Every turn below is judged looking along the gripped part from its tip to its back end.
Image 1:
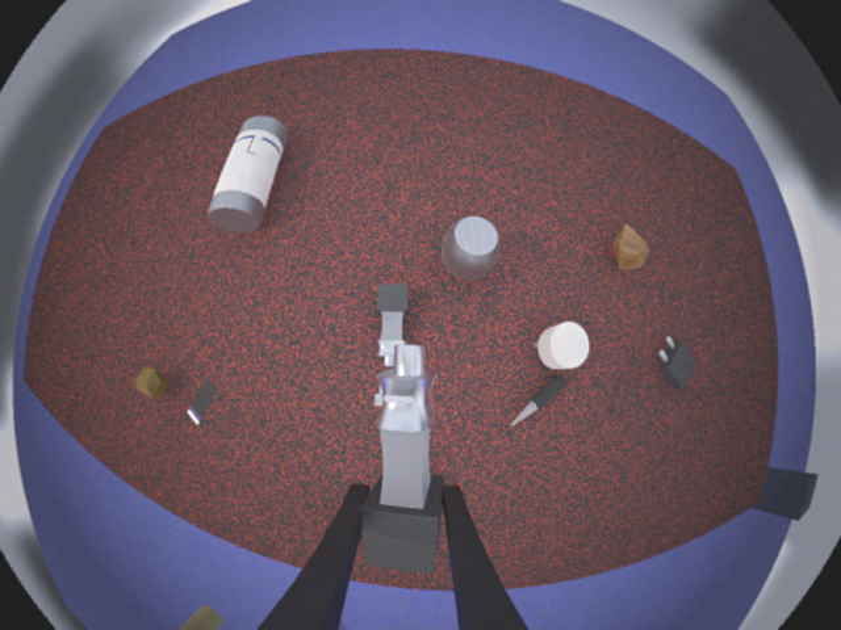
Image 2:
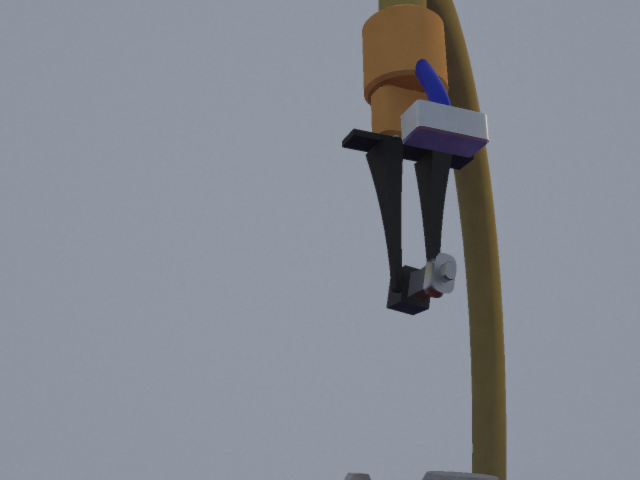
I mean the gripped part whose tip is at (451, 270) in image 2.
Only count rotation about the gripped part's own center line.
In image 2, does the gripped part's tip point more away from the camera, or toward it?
Toward

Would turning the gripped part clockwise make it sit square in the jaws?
No
